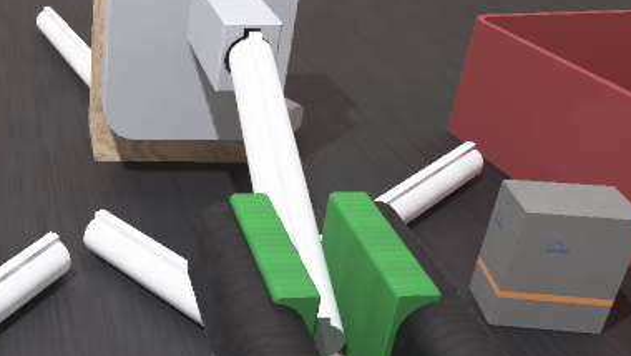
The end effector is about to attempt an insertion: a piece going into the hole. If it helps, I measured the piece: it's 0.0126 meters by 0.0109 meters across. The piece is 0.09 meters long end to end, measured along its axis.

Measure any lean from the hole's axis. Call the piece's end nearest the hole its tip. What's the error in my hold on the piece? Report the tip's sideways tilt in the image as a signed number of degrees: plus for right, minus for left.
4°
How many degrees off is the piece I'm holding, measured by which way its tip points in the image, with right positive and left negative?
4°
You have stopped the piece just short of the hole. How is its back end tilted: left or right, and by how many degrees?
Left, 4°
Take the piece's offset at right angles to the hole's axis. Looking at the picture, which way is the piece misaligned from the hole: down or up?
Up
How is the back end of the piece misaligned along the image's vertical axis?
Tilted down
